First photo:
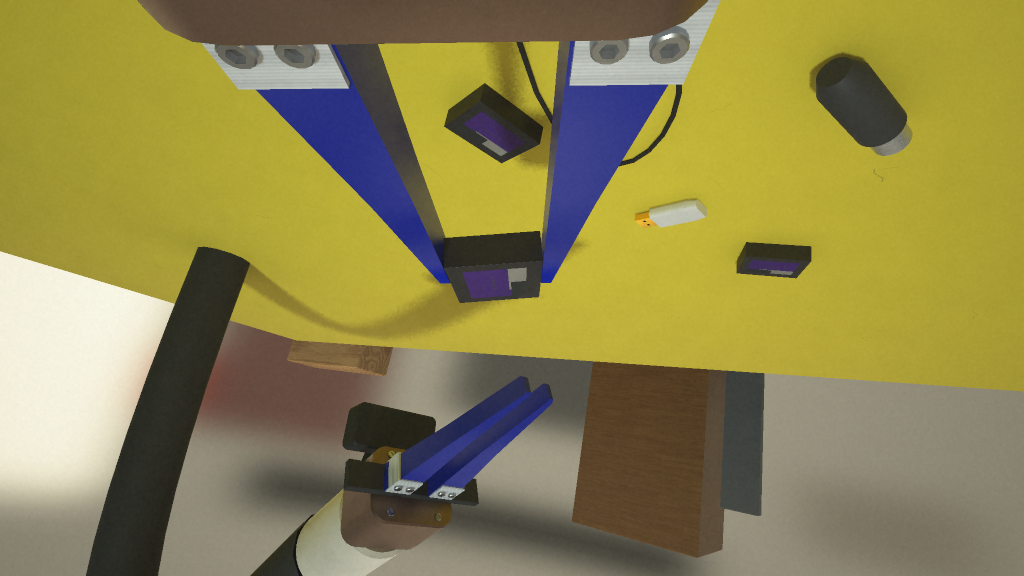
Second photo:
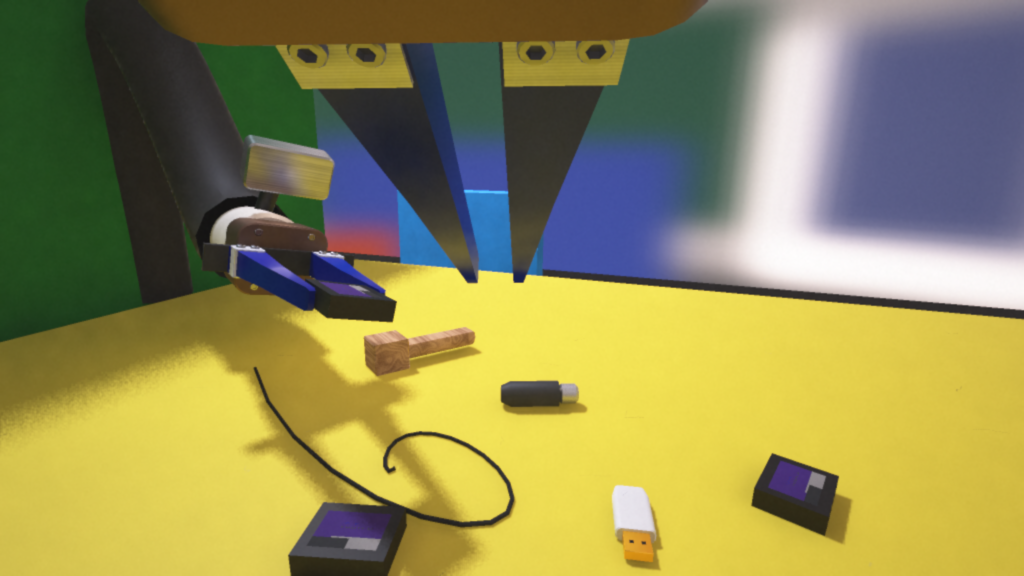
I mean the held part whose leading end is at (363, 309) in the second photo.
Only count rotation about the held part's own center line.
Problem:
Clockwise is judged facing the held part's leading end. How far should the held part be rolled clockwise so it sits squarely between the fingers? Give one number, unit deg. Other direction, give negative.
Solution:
-4
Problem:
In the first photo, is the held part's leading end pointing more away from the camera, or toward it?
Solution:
away
